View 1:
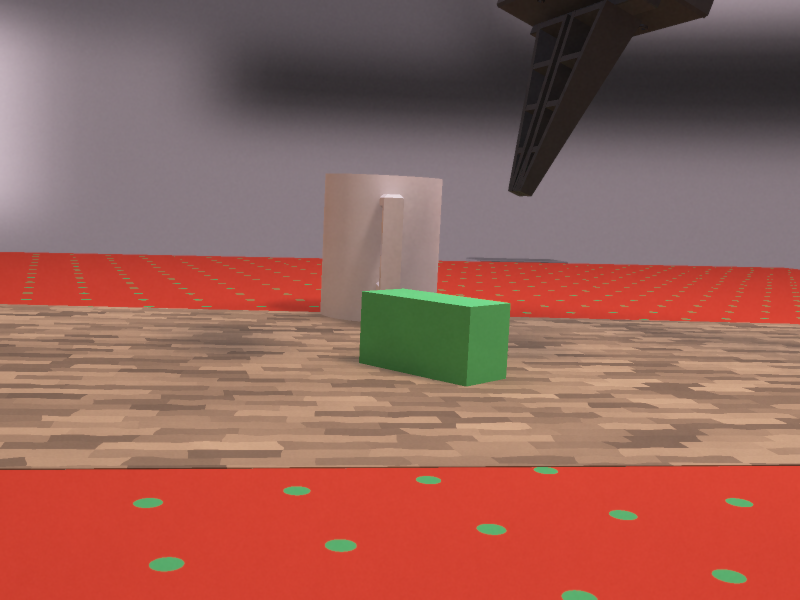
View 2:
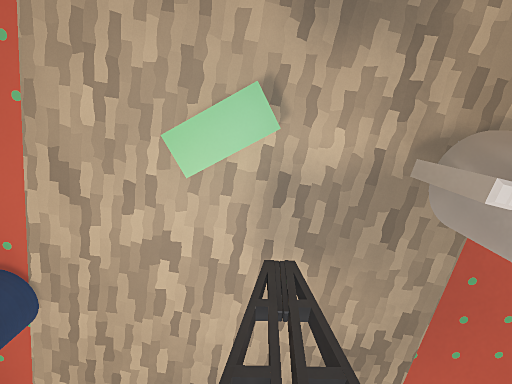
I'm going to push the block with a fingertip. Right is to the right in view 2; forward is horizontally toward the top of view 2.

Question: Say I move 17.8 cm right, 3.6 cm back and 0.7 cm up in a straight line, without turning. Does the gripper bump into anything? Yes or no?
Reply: No
